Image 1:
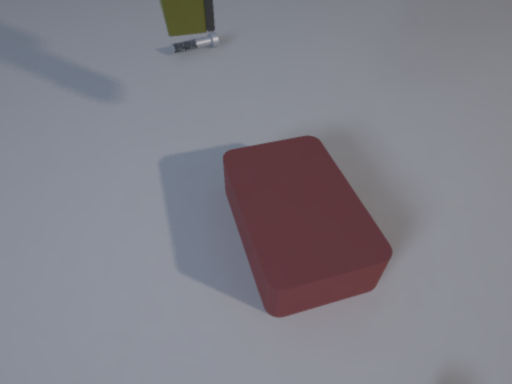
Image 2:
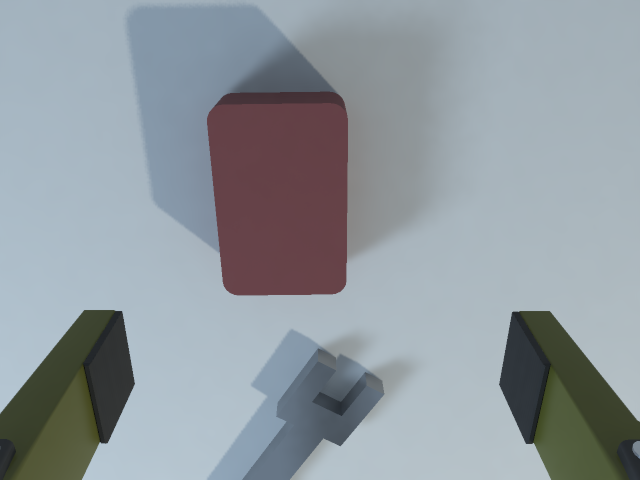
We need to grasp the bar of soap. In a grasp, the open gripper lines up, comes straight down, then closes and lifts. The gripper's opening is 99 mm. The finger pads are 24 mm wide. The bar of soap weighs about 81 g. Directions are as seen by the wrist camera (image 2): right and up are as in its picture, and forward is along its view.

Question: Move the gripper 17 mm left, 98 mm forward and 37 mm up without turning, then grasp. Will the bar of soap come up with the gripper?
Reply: Yes

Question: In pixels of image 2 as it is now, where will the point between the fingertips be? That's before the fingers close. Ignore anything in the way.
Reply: [278, 220]

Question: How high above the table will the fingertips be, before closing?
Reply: 4 mm

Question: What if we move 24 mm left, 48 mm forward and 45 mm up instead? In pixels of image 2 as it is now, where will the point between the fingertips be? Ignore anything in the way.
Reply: [250, 191]

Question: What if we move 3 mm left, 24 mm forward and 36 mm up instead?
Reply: [307, 217]

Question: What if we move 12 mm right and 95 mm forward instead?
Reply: [344, 305]

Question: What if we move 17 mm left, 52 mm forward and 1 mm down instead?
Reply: [270, 323]
